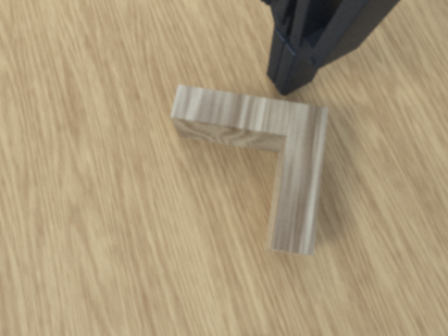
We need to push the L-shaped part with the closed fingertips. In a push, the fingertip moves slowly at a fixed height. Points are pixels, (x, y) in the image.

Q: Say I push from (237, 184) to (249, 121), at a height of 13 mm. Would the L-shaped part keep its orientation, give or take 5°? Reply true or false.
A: false
